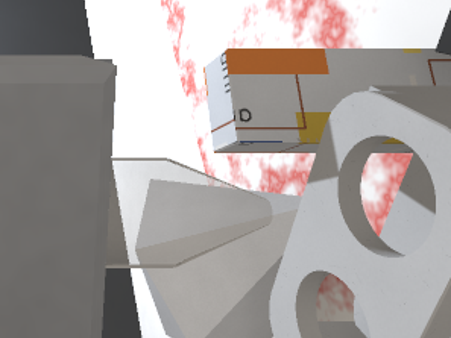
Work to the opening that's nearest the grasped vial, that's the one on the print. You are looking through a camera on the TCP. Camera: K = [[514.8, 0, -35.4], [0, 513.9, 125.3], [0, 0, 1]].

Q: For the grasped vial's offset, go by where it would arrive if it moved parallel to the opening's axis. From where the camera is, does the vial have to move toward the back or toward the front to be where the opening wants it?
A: front
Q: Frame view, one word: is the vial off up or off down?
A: down
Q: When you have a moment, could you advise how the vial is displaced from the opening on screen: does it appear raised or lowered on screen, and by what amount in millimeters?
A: Lowered, 4.2 mm
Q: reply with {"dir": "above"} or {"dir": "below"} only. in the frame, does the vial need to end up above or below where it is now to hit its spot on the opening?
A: {"dir": "above"}
